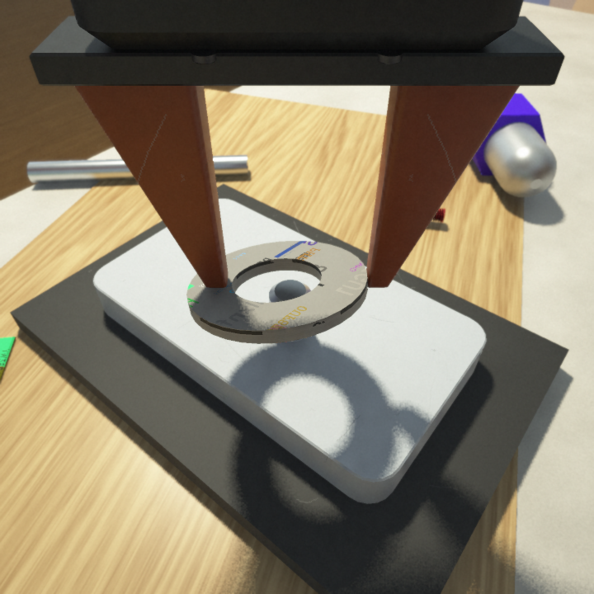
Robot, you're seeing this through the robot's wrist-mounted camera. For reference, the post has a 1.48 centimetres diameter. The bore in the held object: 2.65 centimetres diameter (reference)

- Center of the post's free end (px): (290, 290)
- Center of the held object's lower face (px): (278, 291)
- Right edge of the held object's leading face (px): (366, 282)
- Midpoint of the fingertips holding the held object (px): (296, 281)
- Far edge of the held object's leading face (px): (280, 253)
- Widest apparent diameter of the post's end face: 32 px
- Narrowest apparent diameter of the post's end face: 22 px
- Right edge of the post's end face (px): (305, 290)
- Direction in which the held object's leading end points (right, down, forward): [0.10, 0.85, 0.51]
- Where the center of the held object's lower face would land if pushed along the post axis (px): (279, 323)
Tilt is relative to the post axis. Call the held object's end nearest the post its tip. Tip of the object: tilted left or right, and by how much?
Right by 5°
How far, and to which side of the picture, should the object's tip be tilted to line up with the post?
5° to the left
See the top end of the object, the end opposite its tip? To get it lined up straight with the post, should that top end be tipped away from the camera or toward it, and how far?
Toward the camera, 15 degrees.
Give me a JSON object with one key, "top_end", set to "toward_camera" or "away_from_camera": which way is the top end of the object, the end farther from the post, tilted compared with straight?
{"top_end": "away_from_camera"}
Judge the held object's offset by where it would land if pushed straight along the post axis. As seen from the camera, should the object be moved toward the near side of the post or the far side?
far
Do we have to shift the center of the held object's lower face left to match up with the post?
No
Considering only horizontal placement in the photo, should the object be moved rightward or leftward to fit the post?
It should be moved rightward.
